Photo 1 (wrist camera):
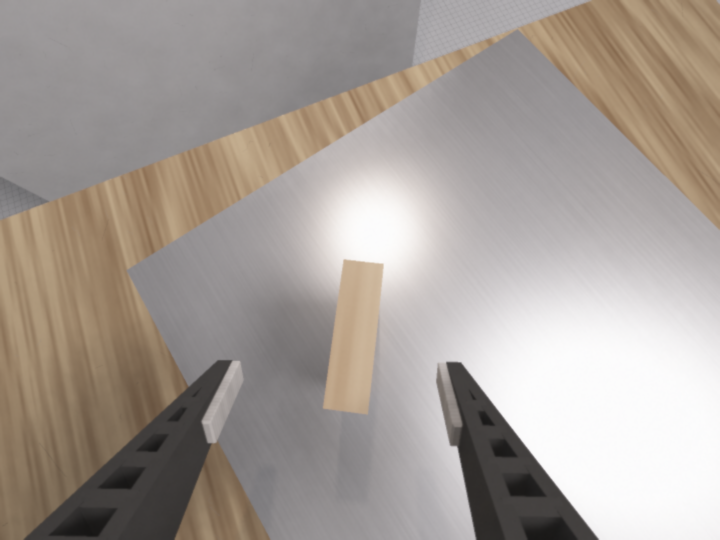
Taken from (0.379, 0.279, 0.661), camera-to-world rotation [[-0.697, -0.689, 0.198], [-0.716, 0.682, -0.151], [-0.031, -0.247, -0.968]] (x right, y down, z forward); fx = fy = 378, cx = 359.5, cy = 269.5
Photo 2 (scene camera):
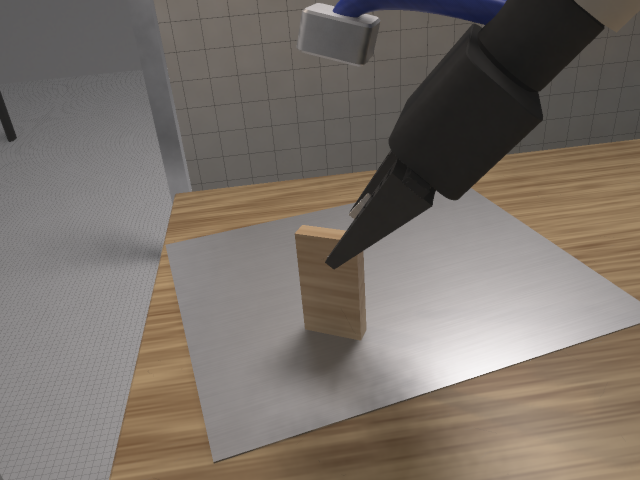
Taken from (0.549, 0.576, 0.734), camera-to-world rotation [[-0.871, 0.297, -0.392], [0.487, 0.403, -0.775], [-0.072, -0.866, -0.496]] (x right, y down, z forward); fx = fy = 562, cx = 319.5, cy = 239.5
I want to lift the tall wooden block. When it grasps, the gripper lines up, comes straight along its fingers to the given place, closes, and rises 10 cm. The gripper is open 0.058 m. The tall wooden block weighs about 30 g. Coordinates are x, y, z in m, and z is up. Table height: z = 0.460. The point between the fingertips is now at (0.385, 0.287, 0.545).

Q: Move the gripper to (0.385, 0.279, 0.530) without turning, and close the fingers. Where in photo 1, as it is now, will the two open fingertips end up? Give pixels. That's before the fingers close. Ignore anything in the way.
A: (273, 353) and (444, 354)

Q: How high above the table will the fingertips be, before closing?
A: 0.070 m

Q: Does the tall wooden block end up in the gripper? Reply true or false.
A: true

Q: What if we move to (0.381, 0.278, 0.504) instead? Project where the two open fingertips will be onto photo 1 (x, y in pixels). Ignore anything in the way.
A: (299, 360) and (443, 361)

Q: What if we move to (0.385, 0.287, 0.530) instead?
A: (255, 370) and (428, 372)

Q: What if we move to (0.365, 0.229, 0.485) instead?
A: (406, 311) and (533, 311)

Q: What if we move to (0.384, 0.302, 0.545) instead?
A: (204, 407) and (402, 410)
